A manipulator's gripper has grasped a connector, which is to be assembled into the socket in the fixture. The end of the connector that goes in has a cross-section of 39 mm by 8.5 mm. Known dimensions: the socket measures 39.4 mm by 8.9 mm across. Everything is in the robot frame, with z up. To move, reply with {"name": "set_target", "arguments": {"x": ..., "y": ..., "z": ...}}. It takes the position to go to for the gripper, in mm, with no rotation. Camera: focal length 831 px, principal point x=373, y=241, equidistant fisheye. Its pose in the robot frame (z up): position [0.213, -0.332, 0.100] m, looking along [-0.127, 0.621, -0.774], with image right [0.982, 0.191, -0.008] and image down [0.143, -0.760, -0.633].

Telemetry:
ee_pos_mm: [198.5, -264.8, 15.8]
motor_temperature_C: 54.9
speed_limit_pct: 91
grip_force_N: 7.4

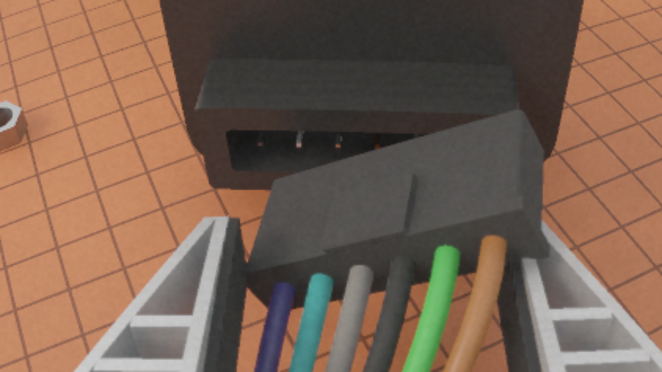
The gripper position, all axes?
[198.5, -264.8, 15.8]
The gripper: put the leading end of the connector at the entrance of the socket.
{"name": "set_target", "arguments": {"x": 190.4, "y": -257.4, "z": 9.6}}
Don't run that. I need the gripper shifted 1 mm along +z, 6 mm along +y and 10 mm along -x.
{"name": "set_target", "arguments": {"x": 188.5, "y": -258.8, "z": 16.8}}
